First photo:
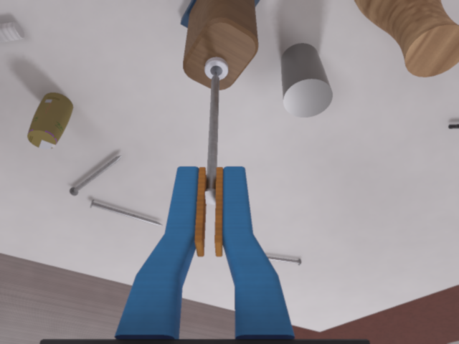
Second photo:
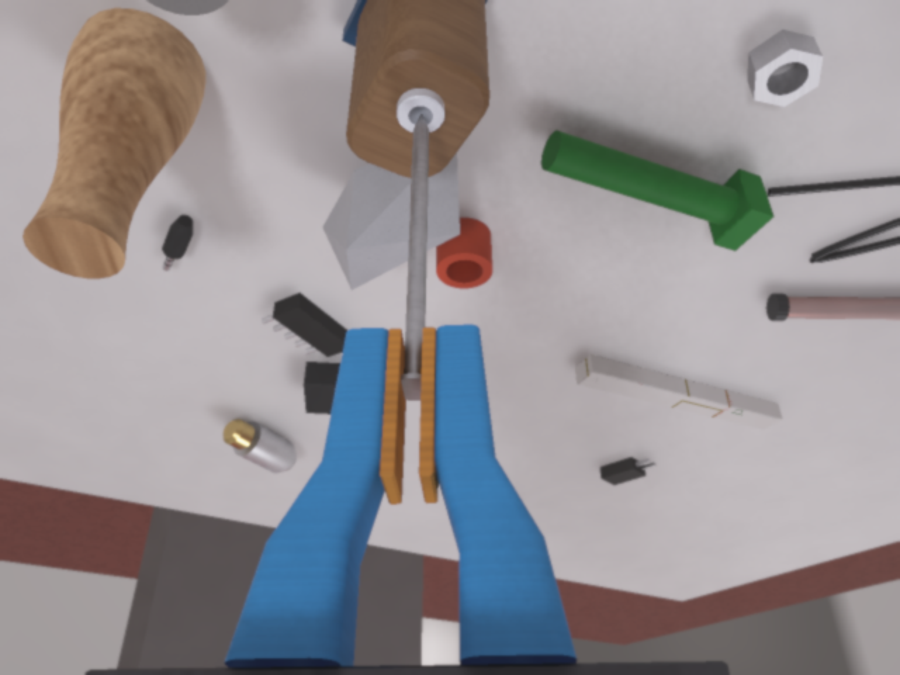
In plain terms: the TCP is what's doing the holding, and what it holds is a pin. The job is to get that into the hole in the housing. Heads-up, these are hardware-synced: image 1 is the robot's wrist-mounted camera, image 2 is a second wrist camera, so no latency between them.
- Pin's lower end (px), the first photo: [215, 72]
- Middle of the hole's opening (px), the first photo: [216, 70]
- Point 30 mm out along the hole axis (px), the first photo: [214, 110]
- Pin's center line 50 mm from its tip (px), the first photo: [212, 144]
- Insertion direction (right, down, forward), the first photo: [0.00, -0.77, 0.64]
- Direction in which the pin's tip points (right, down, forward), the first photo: [0.00, -0.77, 0.64]
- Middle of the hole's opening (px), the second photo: [420, 116]
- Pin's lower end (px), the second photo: [421, 114]
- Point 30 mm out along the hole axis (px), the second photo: [418, 205]
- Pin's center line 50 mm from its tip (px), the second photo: [416, 275]
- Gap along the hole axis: 0.2 mm
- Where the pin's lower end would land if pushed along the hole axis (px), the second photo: [421, 114]
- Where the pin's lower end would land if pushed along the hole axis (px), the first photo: [215, 71]
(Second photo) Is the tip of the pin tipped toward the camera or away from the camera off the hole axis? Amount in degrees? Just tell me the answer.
0°
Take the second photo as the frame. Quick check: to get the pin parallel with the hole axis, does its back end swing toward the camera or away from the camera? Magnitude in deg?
0°
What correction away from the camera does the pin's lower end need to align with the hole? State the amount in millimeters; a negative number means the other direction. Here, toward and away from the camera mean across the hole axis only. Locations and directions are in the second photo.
0.6
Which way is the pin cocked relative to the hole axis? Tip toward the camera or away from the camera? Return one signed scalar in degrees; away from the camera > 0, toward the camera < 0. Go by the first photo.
0
